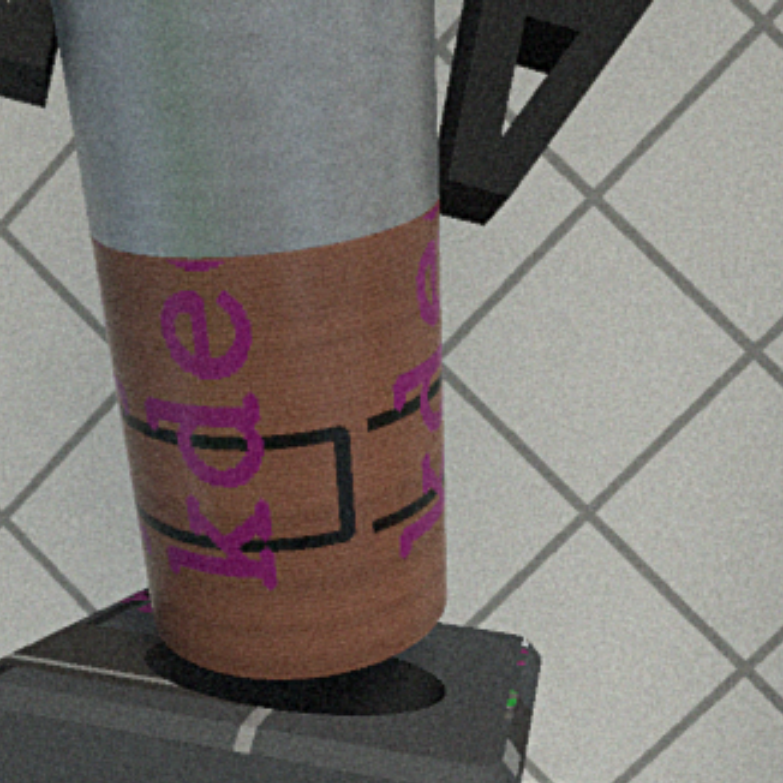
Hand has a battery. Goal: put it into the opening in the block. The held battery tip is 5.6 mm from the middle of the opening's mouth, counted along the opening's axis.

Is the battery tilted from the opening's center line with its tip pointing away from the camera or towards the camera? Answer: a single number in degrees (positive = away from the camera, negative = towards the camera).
19
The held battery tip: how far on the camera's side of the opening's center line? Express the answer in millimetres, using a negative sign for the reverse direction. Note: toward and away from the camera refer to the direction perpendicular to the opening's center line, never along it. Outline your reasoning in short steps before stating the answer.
Tip at (300, 603), opening at (295, 670)
Gap along the axis ≈ 5.6 mm
Pushed straight in, it lands at (292, 663)
Its miss has a component of 6.5 px away from the camera
Scale that way ≈ 2.73 px/mm
Offset = 6.5 / 2.73 = 2.4 mm
=> -2.4
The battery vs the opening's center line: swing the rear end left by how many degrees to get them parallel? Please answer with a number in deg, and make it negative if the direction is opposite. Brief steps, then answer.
Tip at (300, 603)
30 mm back along its center line: (268, 260)
If it were straight, that would be at (341, 248)
The difference has a component of 68.6 px left
At about 12.6 px/mm, that's 68.6 / 12.6 = 5.4 mm
Its rear end leans asin(5.4 / 30) = 10° that way, so its tip points right
=> -10
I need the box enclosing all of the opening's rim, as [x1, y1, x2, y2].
[144, 633, 445, 715]
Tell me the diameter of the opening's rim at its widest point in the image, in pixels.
303 px
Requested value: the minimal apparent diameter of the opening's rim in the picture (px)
75 px
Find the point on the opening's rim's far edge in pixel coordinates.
(299, 637)
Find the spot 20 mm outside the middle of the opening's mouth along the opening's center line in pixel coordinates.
(322, 441)
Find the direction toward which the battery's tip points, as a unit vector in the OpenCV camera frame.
[0.10, 0.83, 0.55]
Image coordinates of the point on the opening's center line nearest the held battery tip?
(302, 608)
